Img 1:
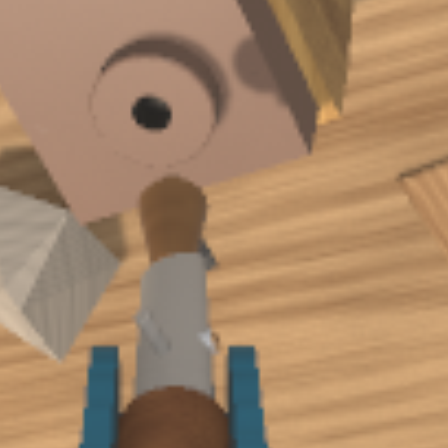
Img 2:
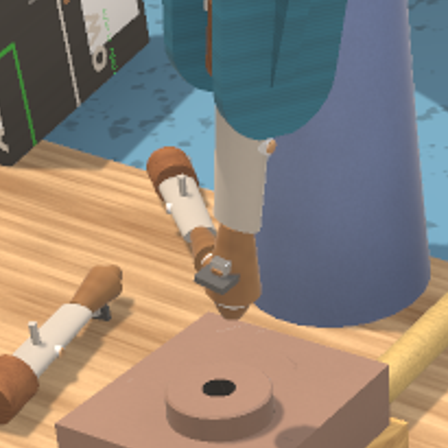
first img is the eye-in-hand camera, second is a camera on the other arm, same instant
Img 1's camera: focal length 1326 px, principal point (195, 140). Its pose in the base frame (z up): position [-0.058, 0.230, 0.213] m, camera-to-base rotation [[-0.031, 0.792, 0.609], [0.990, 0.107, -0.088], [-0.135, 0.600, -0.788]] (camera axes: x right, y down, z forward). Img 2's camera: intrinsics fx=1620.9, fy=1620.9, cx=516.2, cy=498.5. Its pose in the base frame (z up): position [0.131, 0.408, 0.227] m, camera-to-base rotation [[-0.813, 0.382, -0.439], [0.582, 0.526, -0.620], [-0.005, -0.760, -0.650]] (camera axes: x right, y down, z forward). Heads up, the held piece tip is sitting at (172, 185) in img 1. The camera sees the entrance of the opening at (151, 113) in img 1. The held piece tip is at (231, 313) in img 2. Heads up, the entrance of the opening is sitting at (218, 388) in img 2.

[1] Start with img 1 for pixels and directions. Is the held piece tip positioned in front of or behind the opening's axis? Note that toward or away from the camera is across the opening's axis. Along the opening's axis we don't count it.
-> In front

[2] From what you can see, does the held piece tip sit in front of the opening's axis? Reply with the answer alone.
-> Yes

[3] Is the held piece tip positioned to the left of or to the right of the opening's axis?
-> Right

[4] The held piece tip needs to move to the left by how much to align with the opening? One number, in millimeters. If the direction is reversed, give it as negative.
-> 5.7

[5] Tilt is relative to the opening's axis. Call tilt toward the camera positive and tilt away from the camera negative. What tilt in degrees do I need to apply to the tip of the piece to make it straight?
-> +4°

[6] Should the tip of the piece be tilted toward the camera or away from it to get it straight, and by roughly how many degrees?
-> Toward the camera, 4°

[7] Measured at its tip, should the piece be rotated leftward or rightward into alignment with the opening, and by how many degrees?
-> Rightward, 10°

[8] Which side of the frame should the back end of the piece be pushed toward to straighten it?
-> Left
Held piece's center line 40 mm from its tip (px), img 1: (173, 413)
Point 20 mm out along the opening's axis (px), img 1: (118, 197)
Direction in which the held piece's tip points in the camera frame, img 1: [-0.02, -0.52, 0.85]
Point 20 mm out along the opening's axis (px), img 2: (210, 277)
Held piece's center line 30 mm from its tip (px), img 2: (241, 145)
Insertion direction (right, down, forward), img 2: [-0.04, 0.81, 0.58]
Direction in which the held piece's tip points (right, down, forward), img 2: [-0.17, 0.71, 0.68]
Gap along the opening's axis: 16.4 mm
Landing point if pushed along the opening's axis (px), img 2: (238, 404)
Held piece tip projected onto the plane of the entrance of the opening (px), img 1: (196, 117)
